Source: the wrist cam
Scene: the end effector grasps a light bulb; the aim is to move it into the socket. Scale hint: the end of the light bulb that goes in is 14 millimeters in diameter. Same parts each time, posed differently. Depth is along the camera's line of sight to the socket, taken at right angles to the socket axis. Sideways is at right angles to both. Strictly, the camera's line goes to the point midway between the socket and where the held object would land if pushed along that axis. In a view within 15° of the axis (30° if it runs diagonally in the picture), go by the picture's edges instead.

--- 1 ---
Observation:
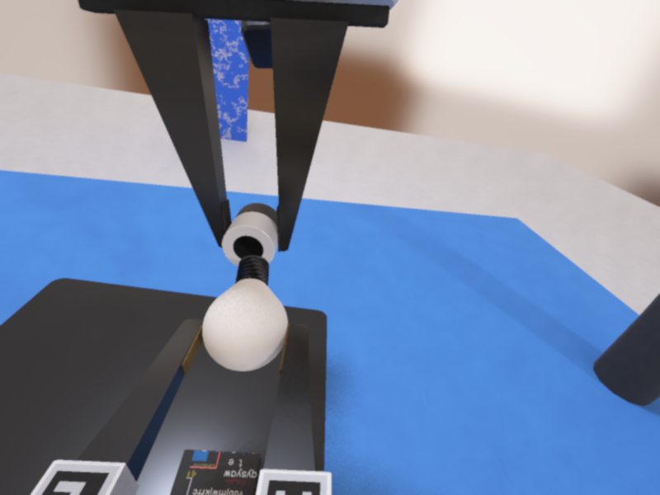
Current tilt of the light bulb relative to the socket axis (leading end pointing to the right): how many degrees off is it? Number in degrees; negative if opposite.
-11

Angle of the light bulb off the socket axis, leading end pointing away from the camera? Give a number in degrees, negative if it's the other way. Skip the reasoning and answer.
-9

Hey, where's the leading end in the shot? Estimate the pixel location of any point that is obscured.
(254, 264)

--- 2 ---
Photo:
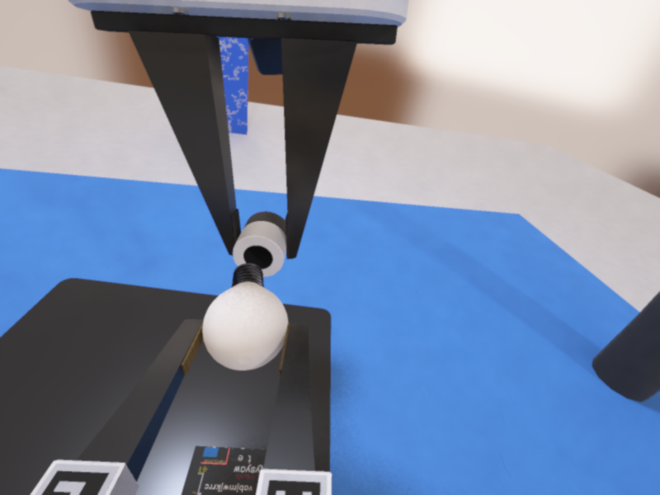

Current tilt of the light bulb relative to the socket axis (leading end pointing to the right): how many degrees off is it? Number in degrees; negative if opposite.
-12

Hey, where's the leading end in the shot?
(248, 274)

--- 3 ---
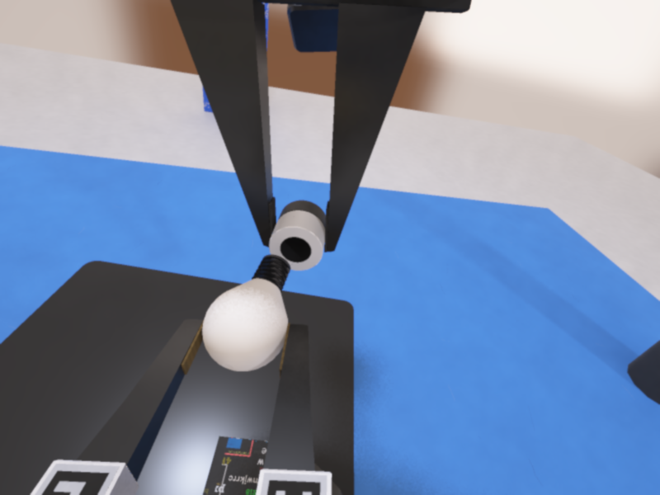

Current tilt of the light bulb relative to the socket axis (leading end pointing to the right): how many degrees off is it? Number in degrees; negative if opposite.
+6

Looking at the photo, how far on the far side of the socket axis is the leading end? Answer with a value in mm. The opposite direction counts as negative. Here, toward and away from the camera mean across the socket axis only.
+4

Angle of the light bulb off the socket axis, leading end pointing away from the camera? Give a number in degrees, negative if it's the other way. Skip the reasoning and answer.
-15

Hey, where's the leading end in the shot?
(276, 264)

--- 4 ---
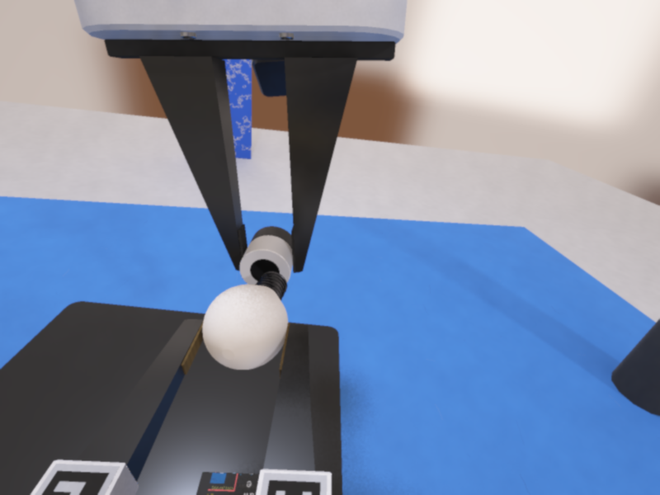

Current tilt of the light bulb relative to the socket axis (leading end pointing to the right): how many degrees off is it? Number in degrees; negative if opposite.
+10

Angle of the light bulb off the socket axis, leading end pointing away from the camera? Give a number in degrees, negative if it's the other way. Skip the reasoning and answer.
+3

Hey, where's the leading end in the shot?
(274, 283)

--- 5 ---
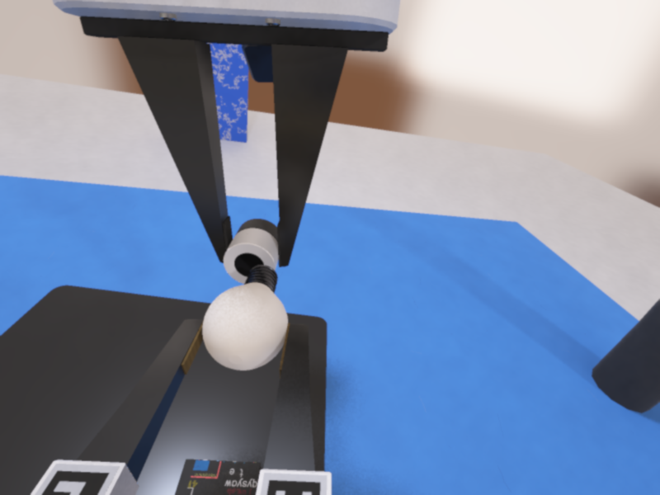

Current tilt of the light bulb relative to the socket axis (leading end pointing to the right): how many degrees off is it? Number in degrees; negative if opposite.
0

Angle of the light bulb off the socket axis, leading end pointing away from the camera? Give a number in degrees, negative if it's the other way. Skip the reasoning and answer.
+1

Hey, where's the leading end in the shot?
(263, 276)

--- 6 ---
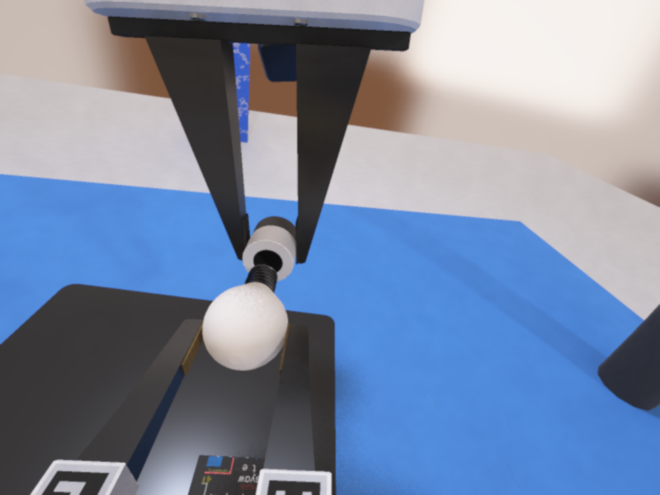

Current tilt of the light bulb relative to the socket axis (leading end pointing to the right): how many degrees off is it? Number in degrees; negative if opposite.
0

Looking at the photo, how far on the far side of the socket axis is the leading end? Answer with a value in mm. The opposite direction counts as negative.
0

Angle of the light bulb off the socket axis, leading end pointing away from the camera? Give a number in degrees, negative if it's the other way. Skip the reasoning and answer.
0

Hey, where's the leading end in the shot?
(263, 275)

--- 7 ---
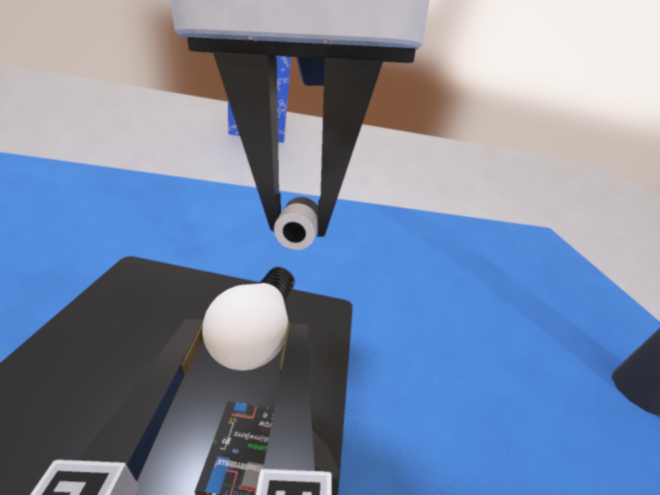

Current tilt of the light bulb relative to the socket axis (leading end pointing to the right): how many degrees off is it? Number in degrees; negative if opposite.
+9

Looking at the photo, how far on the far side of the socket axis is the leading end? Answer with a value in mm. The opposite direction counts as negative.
-6

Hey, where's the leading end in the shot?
(282, 278)

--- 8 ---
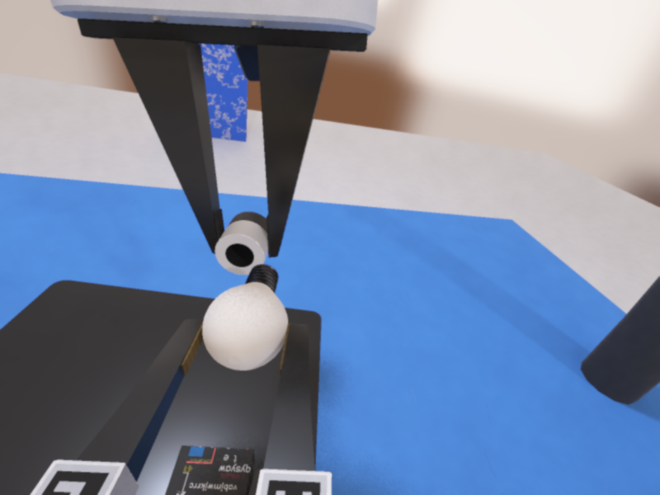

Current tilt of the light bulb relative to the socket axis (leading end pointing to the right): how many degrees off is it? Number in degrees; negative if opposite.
+1

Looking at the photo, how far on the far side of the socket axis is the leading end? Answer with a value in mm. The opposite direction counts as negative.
-7

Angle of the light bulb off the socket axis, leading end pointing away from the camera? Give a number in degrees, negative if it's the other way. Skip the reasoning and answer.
-1

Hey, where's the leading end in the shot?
(264, 275)
